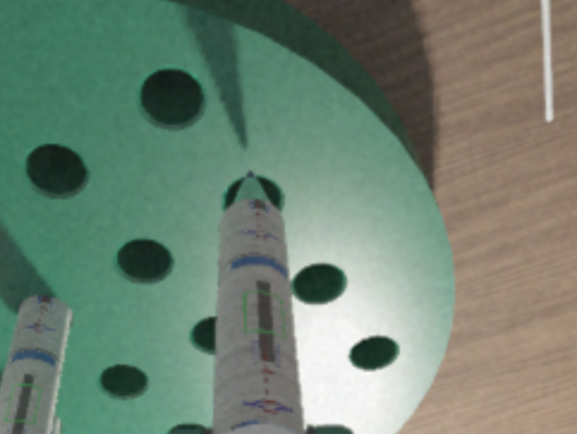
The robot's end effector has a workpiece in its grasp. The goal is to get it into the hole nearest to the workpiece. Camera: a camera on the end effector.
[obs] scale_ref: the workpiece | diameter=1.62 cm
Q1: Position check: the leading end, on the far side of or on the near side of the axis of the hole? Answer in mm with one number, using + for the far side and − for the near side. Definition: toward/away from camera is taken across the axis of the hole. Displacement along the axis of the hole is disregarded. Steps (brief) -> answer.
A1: Leading end at (250, 173), hole at (253, 201)
Gap along the axis ≈ 4.3 mm
Pushed straight in, it lands at (249, 164)
Its miss has a component of 36.7 px to the near side
Scale that way ≈ 2.87 px/mm
Offset = 36.7 / 2.87 = 12.8 mm
Answer: -12.8
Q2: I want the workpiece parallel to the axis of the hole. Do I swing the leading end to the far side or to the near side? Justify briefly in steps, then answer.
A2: If it were straight, the workpiece would be seen about 34° from end-on
It's seen about 26° from end-on
Its back end leans 34 - 26 = 8° to the near side, so its leading end points to the far side
Answer: Near side
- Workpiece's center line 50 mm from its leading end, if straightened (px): (262, 293)
